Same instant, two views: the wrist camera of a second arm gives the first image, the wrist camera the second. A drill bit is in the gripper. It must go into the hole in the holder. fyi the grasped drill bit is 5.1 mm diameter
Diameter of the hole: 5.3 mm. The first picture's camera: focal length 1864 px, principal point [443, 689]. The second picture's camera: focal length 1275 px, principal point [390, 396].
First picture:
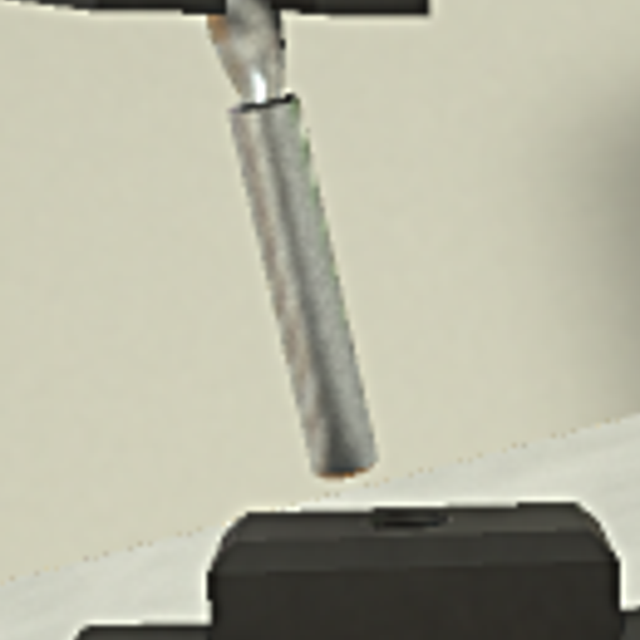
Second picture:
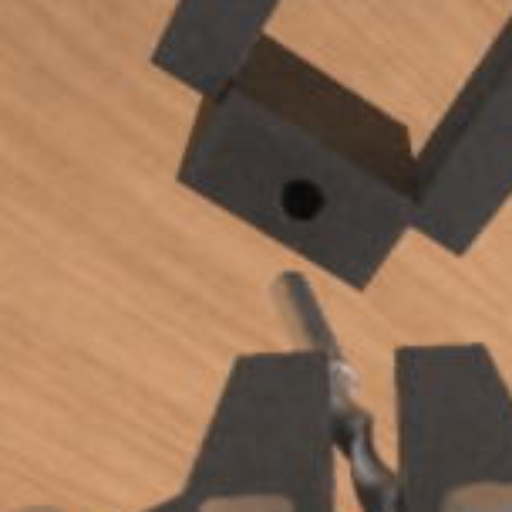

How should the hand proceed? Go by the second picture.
Swing the drill bit's rear end 11.9° to the left, pivoting on its leading end. Move the drill bit 0.8 mm to the right and 10.7 mm nearer to the camera. Then slide it straight in.
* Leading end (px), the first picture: [346, 470]
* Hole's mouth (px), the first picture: [406, 520]
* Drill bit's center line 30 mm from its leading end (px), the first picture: [252, 58]
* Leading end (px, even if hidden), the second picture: [289, 287]
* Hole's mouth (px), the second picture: [301, 202]
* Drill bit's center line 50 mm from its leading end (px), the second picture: [386, 498]
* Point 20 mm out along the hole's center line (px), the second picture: [297, 266]
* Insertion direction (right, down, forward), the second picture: [-0.04, -0.48, 0.88]
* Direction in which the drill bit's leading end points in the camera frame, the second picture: [-0.25, -0.46, 0.85]
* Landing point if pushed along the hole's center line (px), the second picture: [289, 281]
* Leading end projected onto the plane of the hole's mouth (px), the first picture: [347, 497]
